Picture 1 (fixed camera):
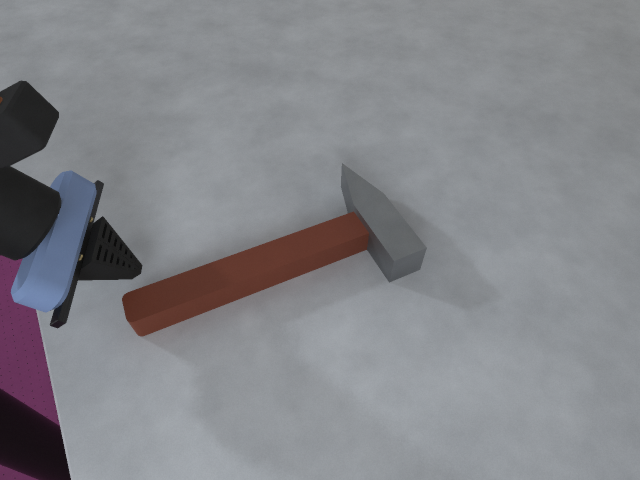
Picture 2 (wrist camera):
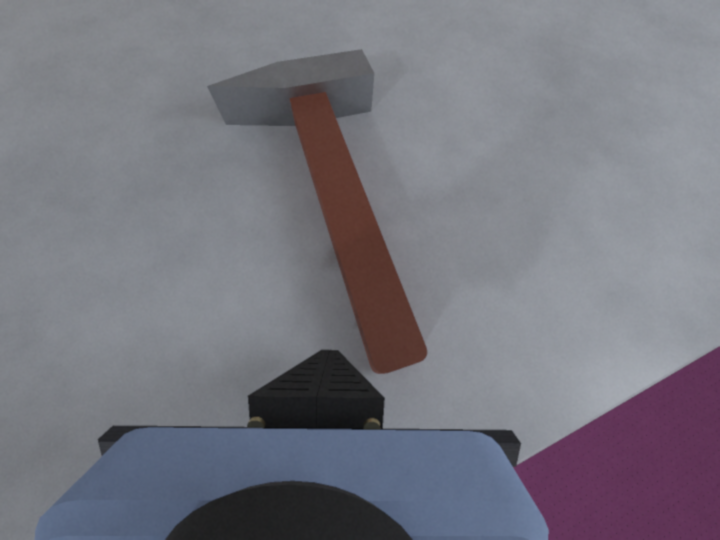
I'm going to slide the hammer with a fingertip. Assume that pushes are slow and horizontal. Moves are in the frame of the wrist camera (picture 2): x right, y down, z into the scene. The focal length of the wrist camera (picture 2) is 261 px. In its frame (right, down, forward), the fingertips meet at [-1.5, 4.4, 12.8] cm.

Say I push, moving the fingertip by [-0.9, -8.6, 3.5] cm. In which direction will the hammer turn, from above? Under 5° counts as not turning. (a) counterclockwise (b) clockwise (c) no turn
c
